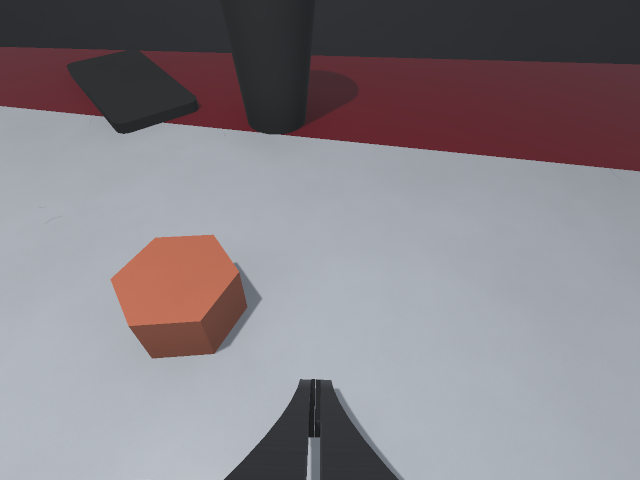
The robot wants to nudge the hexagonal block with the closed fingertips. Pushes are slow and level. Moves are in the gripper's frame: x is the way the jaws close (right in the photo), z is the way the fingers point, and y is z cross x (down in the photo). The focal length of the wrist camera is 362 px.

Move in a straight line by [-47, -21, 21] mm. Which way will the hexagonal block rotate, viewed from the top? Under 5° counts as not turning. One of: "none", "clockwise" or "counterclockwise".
none

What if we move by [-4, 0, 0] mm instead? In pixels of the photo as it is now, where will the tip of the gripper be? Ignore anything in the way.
[305, 385]
